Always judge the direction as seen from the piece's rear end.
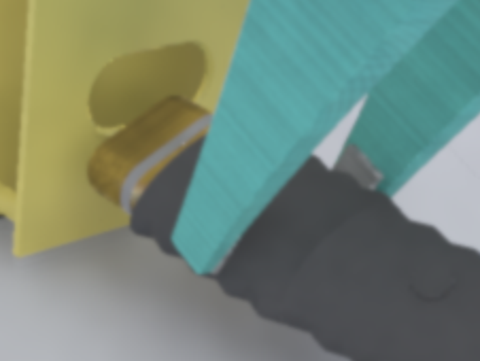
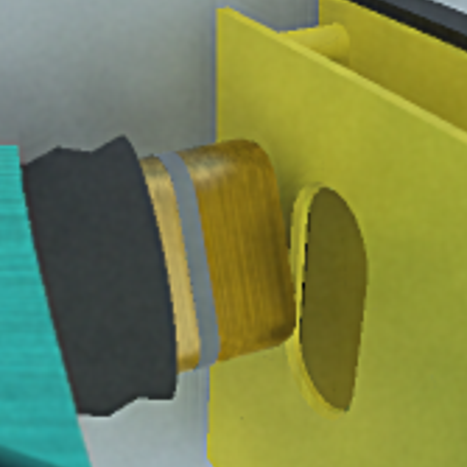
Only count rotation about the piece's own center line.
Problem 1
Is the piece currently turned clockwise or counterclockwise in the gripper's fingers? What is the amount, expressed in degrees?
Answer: Counterclockwise, 30°
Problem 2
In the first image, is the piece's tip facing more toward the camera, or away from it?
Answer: Away
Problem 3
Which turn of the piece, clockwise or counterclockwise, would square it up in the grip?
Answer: Clockwise
